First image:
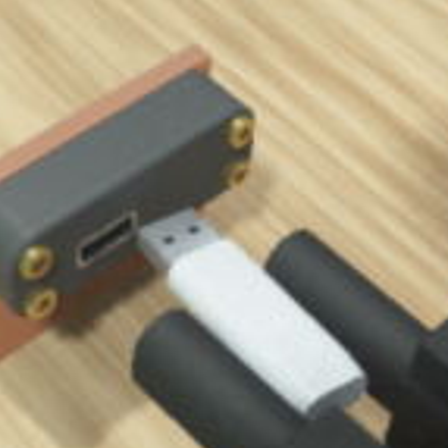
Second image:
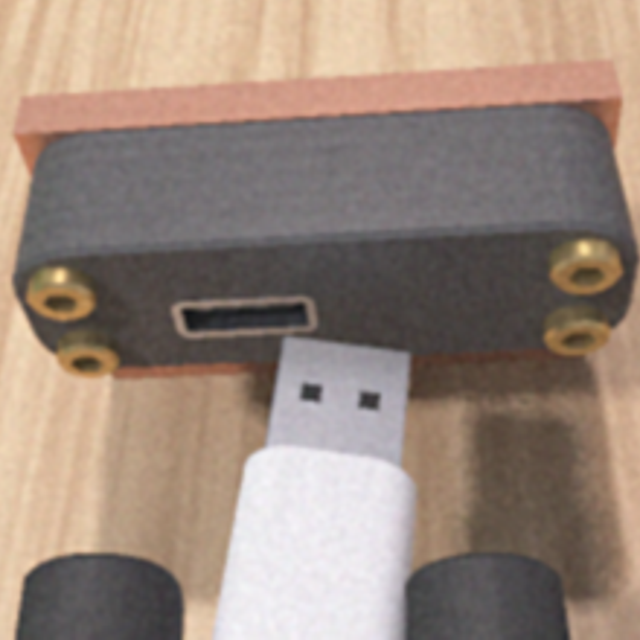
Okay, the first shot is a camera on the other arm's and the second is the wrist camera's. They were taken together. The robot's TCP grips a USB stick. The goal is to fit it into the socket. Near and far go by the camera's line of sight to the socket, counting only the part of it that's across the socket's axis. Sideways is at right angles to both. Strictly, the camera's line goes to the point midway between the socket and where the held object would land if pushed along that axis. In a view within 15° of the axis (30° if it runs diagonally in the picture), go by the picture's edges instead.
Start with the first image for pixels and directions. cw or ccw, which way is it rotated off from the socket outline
cw

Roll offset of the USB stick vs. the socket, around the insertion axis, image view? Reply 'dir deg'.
cw 5.5

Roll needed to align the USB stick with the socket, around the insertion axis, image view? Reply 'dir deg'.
ccw 5.5

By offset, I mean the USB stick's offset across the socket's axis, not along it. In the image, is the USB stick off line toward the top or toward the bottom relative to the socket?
Toward the top

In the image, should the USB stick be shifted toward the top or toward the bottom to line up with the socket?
Toward the bottom

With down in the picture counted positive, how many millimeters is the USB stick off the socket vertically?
-9 mm

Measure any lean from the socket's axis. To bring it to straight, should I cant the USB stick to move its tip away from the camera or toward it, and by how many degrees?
Tip toward the camera, 10.2°

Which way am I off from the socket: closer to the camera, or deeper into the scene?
Deeper into the scene.

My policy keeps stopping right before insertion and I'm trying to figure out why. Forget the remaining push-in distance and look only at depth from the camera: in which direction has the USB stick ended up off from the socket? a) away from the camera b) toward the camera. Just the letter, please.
a

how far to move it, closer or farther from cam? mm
closer, 4 mm
